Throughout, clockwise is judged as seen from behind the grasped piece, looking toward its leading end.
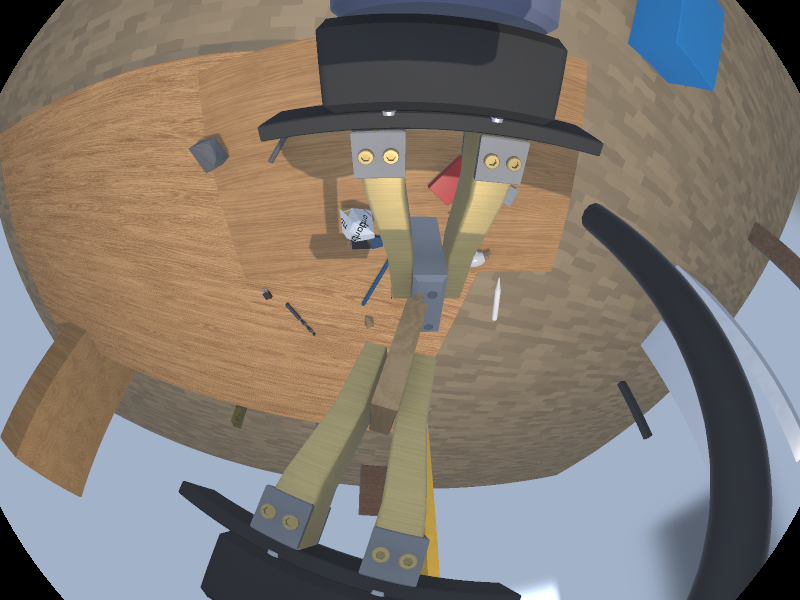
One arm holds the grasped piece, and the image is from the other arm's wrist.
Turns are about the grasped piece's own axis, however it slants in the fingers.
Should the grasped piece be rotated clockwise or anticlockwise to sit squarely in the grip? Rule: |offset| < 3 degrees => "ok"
anticlockwise
